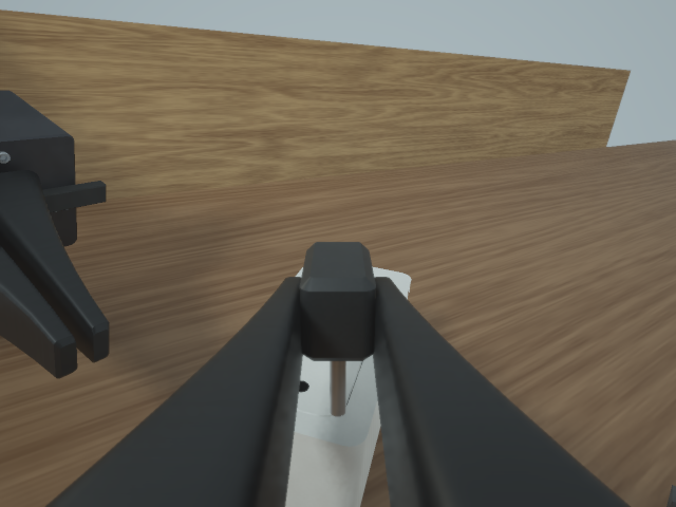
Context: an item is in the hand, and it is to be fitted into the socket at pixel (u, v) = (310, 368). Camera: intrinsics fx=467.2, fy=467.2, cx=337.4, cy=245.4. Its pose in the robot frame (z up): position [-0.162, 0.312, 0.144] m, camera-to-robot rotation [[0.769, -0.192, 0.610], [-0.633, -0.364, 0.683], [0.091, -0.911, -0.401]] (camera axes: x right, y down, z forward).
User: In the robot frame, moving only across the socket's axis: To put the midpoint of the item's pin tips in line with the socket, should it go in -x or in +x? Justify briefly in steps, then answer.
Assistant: Move right ≈ -9.4 mm, along [0.75, -0.66, 0.00]
Move away from the camera ≈ 19.2 mm, along [0.66, 0.75, 0.00]
x: -9.4 × 0.75 + 19.2 × 0.66 = 5.6 mm
Answer: +x

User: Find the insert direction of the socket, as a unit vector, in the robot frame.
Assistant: [0.00, 0.00, -1.00]

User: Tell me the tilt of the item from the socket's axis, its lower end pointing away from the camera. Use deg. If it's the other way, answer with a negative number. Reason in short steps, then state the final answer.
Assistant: If it were straight, the item would be seen about 49° from end-on
It's seen about 54° from end-on
Its back end leans 54 - 49 = 5° away from the camera, so its lower end points towards the camera
Answer: -5

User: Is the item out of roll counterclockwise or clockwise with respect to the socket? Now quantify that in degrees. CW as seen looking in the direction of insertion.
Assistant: counterclockwise, 15°

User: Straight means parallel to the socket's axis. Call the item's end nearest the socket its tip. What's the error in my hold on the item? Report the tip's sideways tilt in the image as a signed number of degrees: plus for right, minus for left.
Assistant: 5°

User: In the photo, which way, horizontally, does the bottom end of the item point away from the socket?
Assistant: Right

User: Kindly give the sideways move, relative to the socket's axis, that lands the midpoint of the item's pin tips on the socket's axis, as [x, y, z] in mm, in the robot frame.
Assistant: [5.7, 20.6, 0.0]

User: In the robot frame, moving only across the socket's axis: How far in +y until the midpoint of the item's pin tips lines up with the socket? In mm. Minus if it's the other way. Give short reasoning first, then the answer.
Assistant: Move right ≈ -9.4 mm, along [0.75, -0.66, 0.00]
Move away from the camera ≈ 19.2 mm, along [0.66, 0.75, 0.00]
y: -9.4 × -0.66 + 19.2 × 0.75 = 20.6 mm
Answer: +20.6

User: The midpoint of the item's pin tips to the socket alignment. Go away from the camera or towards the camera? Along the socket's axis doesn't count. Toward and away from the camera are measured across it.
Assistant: away

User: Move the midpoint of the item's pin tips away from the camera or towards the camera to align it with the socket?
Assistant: away

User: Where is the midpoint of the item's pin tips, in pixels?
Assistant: (337, 391)

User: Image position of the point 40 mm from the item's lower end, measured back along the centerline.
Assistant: (337, 264)

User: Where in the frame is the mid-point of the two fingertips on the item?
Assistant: (337, 301)

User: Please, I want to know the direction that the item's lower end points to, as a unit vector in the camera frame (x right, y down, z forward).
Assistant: [0.00, 0.95, 0.32]

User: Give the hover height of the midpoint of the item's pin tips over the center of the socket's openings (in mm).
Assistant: 7.9 mm

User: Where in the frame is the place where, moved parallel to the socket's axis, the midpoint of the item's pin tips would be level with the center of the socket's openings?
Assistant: (335, 412)
